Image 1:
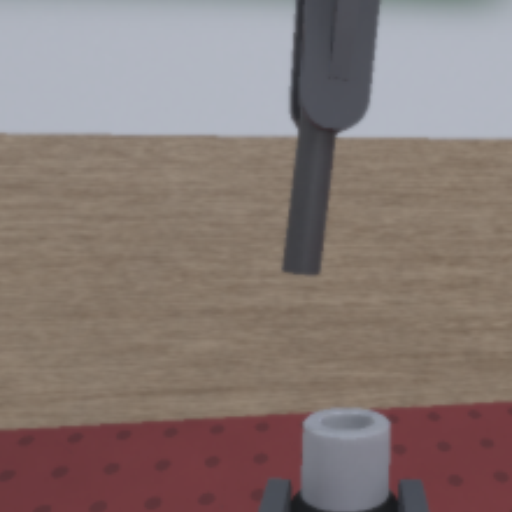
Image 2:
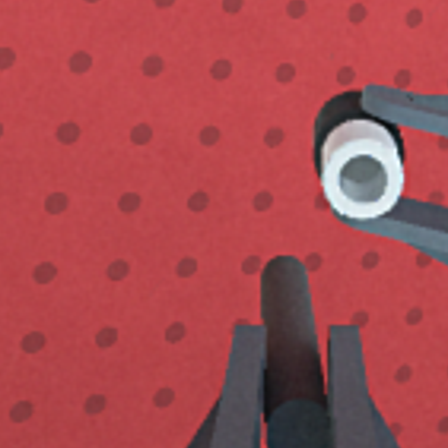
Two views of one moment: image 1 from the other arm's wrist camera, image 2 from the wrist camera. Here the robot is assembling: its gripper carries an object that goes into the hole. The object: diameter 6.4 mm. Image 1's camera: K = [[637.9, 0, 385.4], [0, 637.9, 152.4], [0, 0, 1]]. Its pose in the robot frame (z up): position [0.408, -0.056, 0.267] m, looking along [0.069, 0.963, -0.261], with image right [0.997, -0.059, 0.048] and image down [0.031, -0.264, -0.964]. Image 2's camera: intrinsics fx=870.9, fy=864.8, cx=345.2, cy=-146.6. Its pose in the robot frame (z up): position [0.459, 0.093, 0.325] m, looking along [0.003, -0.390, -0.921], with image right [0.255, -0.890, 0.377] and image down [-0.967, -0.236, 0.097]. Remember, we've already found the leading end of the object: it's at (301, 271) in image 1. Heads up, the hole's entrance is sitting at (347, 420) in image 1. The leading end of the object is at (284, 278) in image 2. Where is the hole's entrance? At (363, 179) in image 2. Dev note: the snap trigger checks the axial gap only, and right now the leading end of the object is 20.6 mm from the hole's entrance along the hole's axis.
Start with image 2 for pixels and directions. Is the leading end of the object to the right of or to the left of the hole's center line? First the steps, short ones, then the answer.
Leading end at (284, 278), hole at (363, 179)
Gap along the axis ≈ 20.6 mm
Pushed straight in, it lands at (287, 214)
Its miss has a component of 76.5 px to the left
Scale that way ≈ 6.35 px/mm
Offset = 76.5 / 6.35 = 12.0 mm
Final answer: left
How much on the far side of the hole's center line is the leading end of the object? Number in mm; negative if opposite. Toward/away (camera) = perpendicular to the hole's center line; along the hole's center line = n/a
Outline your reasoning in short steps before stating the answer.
Image 2: leading end at (284, 278), hole at (363, 179)
Image 1: leading end at (301, 271), hole at (347, 420)
Let g be the gap along the axis, d the offset away from image 2's camera, and s the offset to the right in image 2
s ≈ -12.1 mm
In image 2 it looks 10.6 mm out along the axis: 0.36 g + 0.93 d + 0.1 s = 10.6
In image 1 it looks 22.6 mm out along the axis: 0.95 g - 0.09 d - 0.28 s = 22.6
Solving: g = 20.7 mm, d = 4.7 mm
Final answer: 4.7
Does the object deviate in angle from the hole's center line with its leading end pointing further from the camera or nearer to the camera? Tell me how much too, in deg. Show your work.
Leading end at (284, 278)
30 mm back along its center line: (296, 407)
If it were straight, that would be at (274, 428)
The difference has a component of 19.0 px nearer to the camera
At about 9.92 px/mm, that's 19.0 / 9.92 = 1.9 mm
Its back end leans asin(1.9 / 30) = 4° that way, so its leading end points further from the camera
Final answer: 4° further
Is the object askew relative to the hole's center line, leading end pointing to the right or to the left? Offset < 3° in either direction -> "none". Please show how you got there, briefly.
Leading end at (284, 278)
30 mm back along its center line: (296, 407)
If it were straight, that would be at (274, 428)
The difference has a component of 22.1 px to the right
At about 10.09 px/mm, that's 22.1 / 10.09 = 2.2 mm
Its back end leans asin(2.2 / 30) = 4° that way, so its leading end points to the left
Final answer: left
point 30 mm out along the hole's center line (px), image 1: (353, 216)
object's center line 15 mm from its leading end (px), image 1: (311, 181)
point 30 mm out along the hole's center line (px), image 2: (377, 272)
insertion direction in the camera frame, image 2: [-0.04, -0.01, 1.00]
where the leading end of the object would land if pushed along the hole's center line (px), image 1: (296, 400)
